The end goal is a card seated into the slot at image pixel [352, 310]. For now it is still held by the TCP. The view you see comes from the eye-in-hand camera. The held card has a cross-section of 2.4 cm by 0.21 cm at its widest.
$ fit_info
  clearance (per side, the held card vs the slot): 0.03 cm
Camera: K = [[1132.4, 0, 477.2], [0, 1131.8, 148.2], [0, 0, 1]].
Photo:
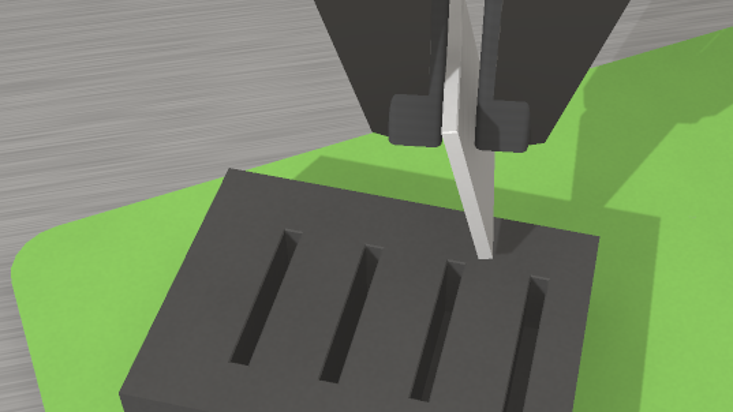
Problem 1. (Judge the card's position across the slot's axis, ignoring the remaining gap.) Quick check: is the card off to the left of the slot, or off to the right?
It's off to the right.

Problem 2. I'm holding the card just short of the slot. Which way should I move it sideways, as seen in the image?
Left.

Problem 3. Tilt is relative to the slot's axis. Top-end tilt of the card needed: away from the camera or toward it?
The top end needs tilting 9° away from the camera.

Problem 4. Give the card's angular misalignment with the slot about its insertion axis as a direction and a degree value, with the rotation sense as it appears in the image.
anticlockwise 9 deg

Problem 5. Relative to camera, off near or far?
Far

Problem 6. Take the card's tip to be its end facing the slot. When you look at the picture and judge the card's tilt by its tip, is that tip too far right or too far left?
The tip is too far right.

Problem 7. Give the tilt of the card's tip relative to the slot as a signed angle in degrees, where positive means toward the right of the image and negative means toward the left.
+12°

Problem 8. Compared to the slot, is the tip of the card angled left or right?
Right.
